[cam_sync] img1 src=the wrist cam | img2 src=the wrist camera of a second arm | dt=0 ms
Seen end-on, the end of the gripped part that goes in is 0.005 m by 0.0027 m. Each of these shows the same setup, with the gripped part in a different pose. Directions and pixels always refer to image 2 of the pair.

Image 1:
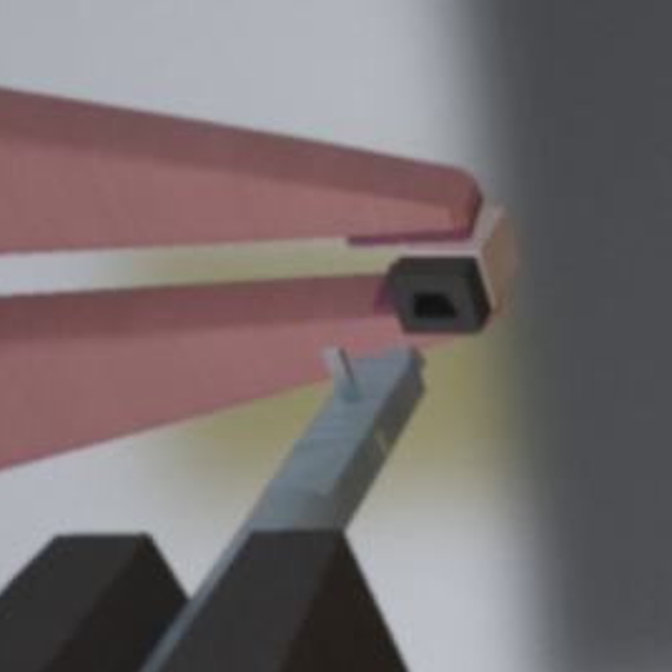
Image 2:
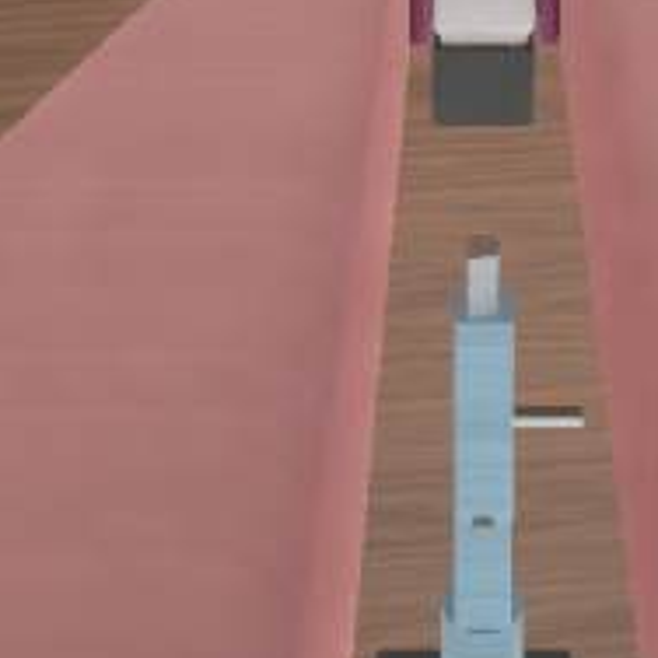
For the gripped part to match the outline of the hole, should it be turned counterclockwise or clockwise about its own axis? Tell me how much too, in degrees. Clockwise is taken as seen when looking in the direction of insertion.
0 degrees
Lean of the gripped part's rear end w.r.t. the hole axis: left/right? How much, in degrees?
0 degrees
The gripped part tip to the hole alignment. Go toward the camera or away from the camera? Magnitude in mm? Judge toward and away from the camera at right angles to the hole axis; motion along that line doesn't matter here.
0.0 mm
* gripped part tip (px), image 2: [483, 246]

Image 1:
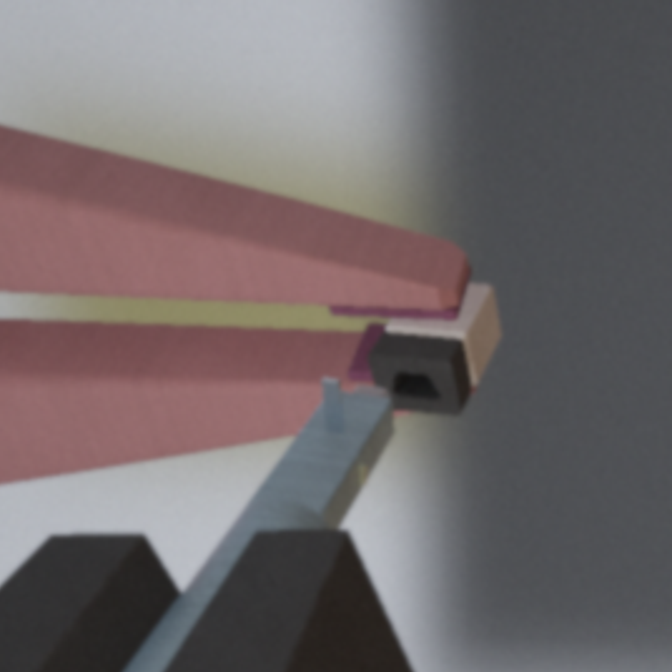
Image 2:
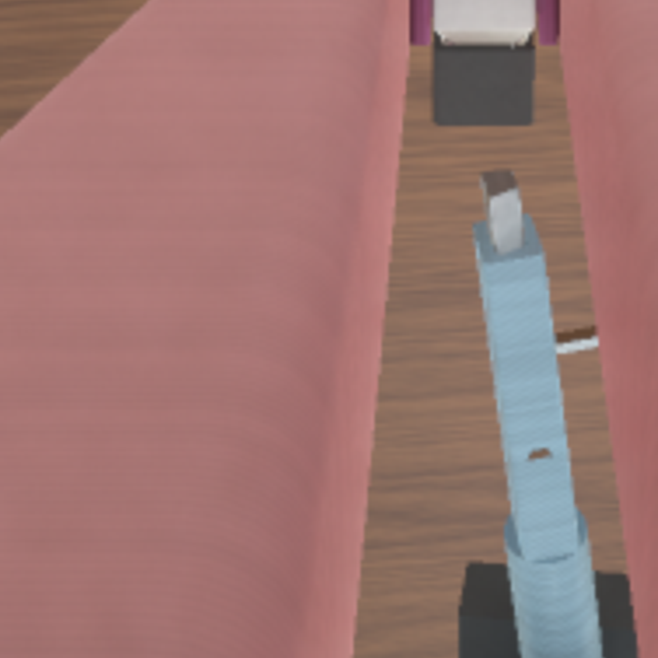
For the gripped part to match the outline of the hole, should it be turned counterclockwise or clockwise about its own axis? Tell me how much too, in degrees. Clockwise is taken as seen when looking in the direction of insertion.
counterclockwise, 8 degrees
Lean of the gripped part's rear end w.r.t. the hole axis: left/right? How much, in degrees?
right, 7 degrees
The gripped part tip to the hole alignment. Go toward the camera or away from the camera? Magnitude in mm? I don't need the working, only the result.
away, 3.2 mm
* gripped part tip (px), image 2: [499, 181]

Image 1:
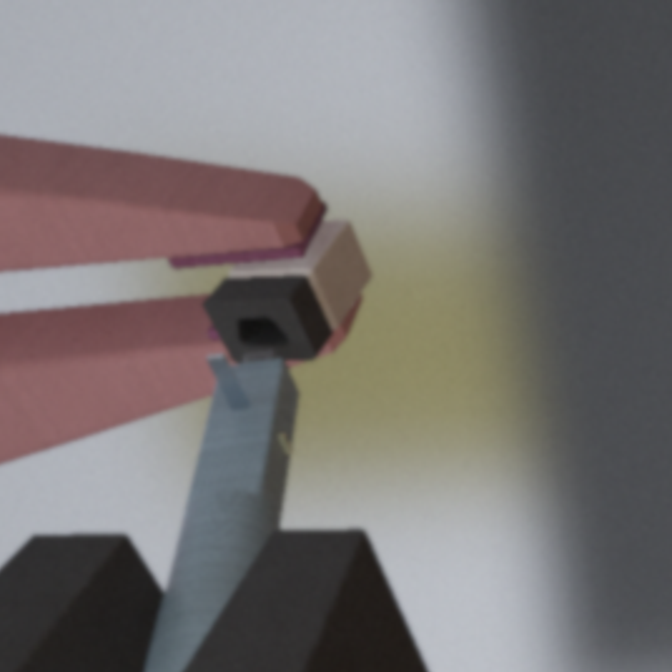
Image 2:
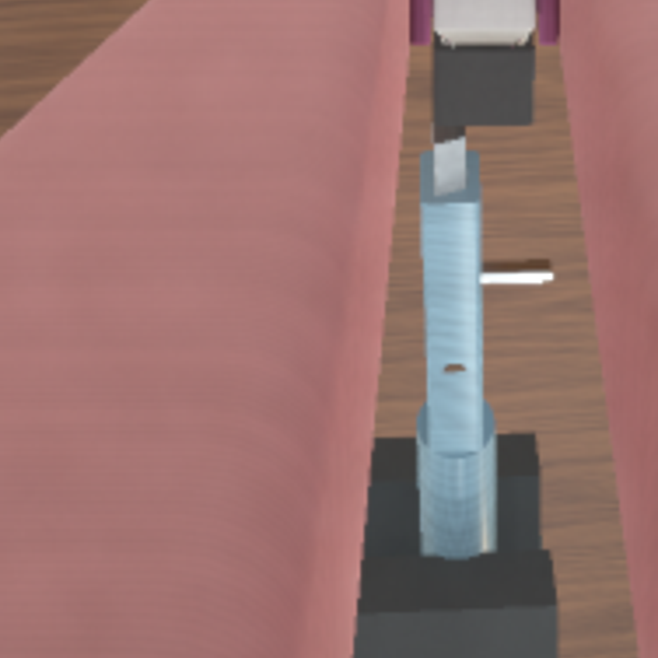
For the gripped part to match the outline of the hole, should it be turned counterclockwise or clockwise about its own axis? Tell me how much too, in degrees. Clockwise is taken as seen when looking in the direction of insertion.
counterclockwise, 2 degrees
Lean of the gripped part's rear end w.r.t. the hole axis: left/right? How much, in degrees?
right, 1 degree
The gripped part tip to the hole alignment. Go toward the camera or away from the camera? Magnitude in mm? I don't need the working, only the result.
away, 0.1 mm
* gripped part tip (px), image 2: [449, 126]
